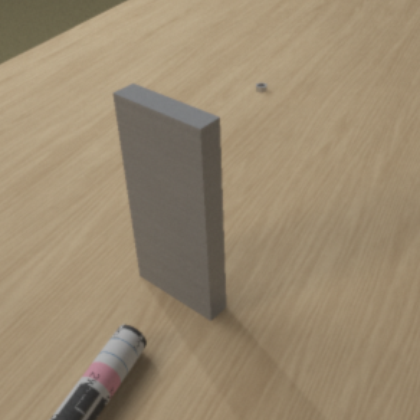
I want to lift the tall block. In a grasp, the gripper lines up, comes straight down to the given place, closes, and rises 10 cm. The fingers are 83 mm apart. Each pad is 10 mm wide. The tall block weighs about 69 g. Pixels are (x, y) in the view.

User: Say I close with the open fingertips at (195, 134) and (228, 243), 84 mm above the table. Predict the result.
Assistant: A finger catches its edge, and pushes it aside.
